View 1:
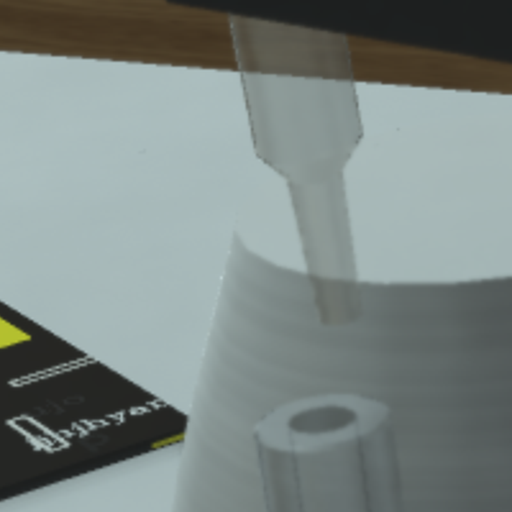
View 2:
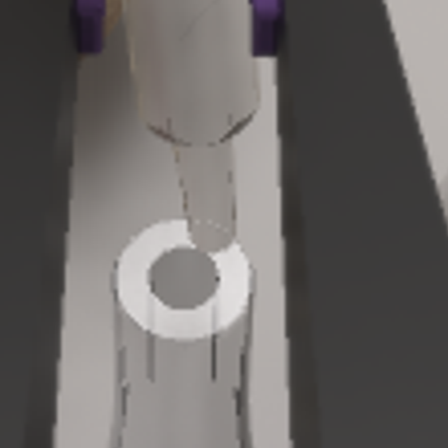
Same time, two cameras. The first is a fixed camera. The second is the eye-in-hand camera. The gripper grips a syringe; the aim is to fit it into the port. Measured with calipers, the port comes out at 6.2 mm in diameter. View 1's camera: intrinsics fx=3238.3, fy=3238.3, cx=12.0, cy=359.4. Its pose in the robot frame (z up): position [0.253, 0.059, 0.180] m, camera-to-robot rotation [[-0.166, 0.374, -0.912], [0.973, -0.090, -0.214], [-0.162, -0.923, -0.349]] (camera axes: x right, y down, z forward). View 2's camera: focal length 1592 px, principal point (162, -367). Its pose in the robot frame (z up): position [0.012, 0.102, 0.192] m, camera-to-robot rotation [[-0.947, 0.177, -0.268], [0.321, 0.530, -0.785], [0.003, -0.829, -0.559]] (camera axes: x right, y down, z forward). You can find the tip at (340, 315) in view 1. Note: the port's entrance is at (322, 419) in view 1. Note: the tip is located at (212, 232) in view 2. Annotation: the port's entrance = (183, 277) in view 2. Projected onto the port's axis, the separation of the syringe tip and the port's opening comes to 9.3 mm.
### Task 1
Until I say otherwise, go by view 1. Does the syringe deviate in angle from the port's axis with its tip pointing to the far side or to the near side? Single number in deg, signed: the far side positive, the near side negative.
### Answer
4
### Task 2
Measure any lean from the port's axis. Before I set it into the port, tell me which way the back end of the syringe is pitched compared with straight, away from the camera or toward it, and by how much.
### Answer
Toward the camera by 4°
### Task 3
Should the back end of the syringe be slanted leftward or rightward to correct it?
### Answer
It should be slanted rightward.
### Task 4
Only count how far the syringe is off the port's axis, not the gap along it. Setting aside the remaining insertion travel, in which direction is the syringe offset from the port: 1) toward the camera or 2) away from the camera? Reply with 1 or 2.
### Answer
2
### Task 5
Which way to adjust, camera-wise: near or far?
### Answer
Near.
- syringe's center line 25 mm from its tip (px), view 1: (293, 57)
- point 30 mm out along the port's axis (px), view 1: (277, 103)
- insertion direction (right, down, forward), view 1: [0.16, 0.92, 0.35]
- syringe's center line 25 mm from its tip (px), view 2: (190, 22)
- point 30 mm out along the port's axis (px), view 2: (187, 40)
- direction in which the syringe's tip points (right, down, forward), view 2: [0.08, 0.83, 0.55]
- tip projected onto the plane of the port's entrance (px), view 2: (210, 299)
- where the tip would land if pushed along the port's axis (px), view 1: (353, 410)
